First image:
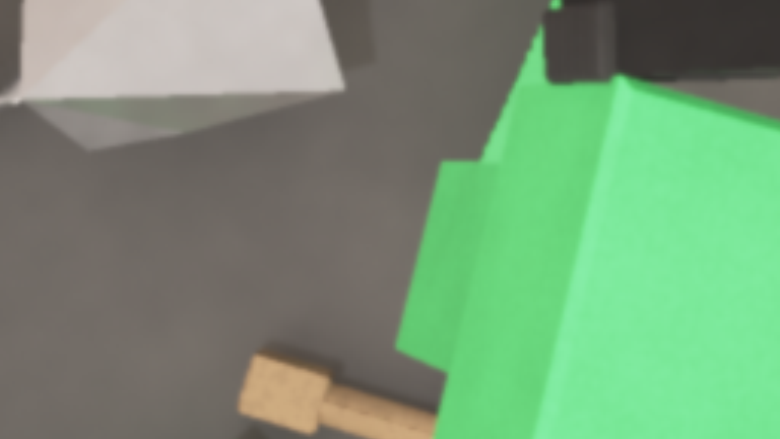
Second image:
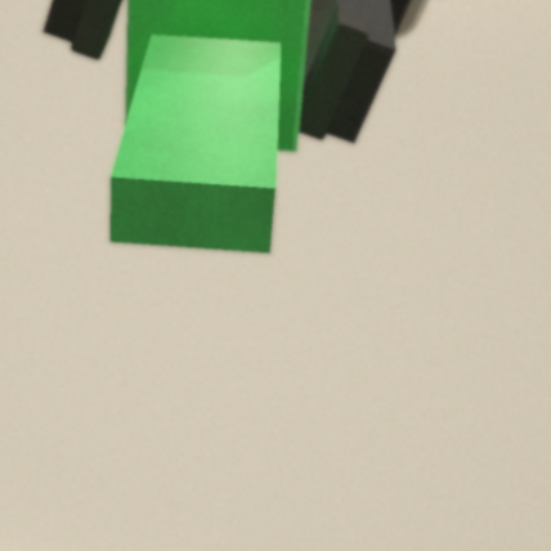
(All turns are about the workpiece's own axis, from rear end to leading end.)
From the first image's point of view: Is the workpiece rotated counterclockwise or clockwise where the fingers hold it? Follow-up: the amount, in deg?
17 deg clockwise
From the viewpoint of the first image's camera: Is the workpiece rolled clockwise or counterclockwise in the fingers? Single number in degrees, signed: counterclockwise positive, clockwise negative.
-17
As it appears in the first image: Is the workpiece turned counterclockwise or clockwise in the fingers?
clockwise
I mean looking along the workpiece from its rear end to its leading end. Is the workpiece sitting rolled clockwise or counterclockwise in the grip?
clockwise
